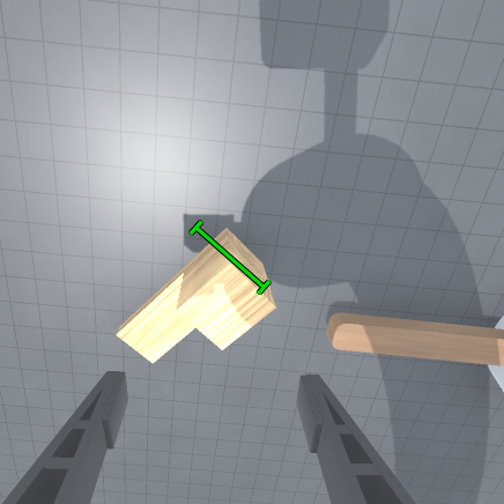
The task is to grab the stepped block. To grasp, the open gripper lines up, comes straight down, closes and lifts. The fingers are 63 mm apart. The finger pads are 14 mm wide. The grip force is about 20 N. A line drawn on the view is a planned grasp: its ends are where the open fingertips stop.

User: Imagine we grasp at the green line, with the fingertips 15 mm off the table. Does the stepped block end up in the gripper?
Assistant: Yes
